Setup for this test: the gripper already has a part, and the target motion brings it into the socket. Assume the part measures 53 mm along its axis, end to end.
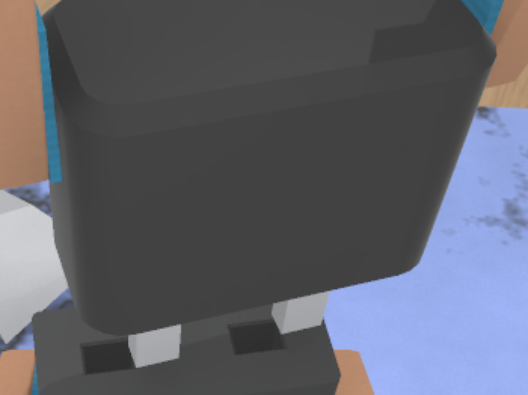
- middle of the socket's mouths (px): [183, 346]

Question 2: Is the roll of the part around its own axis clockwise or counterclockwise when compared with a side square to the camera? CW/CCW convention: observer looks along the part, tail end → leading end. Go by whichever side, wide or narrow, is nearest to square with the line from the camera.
counterclockwise

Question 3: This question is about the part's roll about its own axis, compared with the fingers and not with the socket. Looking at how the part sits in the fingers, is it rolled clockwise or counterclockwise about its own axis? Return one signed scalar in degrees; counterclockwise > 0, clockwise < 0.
0
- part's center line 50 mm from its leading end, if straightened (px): [256, 63]

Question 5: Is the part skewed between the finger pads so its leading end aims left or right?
left

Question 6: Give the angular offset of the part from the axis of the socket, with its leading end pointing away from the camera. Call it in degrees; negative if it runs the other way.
-4
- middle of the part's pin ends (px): [225, 337]
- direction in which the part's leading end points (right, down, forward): [-0.04, 0.61, 0.79]

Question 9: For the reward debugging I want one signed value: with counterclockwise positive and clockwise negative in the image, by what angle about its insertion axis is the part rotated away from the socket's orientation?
8°

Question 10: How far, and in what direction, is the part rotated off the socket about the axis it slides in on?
8 degrees counterclockwise

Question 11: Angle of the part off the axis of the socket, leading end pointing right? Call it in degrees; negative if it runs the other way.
-1
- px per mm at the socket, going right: 6.8
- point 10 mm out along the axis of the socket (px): [185, 306]

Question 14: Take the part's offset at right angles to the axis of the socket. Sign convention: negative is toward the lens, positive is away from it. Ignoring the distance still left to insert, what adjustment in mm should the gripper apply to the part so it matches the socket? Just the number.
-1.2
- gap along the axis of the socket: 1.3 mm
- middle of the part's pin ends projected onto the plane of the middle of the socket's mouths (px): [225, 342]
